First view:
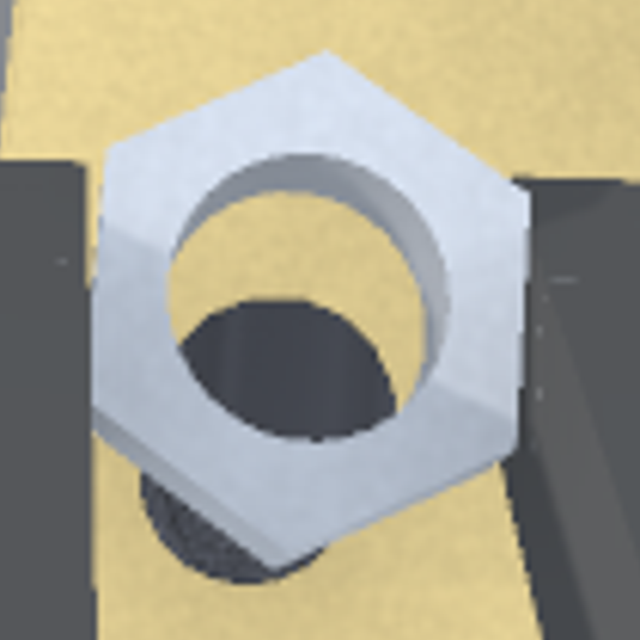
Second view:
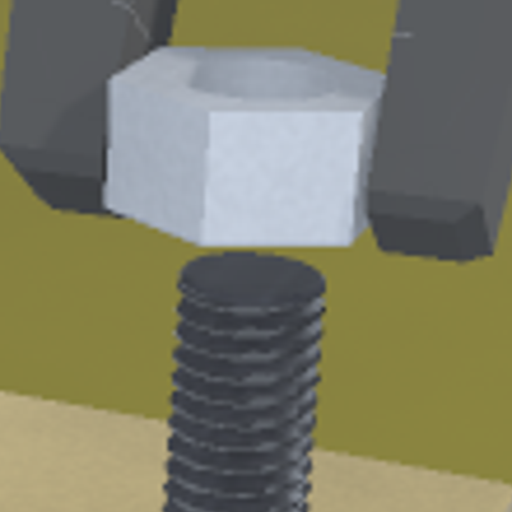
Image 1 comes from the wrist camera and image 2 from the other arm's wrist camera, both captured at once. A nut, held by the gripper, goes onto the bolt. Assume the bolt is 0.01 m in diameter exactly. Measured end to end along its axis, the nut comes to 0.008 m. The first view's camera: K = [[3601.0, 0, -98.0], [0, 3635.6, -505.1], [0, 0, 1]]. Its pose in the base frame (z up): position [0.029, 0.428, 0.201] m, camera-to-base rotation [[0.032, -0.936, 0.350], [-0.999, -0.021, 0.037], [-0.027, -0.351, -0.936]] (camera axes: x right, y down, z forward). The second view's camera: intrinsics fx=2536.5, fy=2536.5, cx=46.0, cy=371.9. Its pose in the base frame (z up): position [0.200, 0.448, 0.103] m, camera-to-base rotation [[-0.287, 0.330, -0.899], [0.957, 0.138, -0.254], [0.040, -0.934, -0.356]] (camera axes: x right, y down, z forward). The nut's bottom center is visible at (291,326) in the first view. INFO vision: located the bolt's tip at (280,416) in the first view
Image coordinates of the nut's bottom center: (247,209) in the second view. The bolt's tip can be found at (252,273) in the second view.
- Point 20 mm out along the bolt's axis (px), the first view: (320,352)
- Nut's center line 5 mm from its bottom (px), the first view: (301,309)
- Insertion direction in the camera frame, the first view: [0.03, 0.35, 0.94]
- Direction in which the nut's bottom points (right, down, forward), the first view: [0.03, 0.35, 0.94]
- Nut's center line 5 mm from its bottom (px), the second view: (252,133)
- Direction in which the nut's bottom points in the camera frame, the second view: [-0.04, 0.93, 0.36]
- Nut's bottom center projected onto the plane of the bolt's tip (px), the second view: (241,286)
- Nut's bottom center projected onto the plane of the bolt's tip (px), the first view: (282,344)

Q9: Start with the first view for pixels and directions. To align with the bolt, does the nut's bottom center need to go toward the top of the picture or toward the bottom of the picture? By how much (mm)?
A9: 2.9 mm down

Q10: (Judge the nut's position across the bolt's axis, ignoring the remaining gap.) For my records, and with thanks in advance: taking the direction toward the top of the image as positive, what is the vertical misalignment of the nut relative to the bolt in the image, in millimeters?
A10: +2.9 mm
